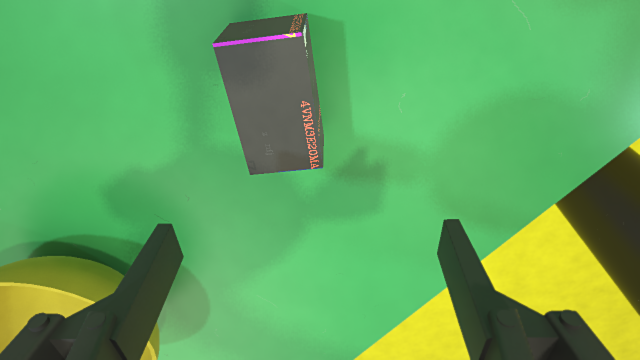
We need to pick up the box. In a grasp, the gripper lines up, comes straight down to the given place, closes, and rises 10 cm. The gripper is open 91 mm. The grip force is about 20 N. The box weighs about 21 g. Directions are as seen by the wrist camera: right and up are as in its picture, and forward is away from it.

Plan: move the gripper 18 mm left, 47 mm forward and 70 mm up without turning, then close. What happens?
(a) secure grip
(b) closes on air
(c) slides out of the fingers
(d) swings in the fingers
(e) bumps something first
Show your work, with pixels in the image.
Open fingertips: [176, 78] and [368, 72]
Their height above the table: 18 mm
Way in: clear.
The fingers overlap it by 16 mm from their tips.
Width at the pads: 38 mm
Once gripped, the pads press on it about 5° from head-on.
Weight: about 21 g
Center of mass: [277, 97], 11 mm horizontally from the middle of where it's gripped
The pads can hold that.
Answer: a

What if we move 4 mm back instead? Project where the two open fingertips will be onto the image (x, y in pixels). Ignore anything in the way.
[173, 242] and [443, 239]

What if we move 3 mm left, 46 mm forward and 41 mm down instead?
[208, 313] and [403, 312]
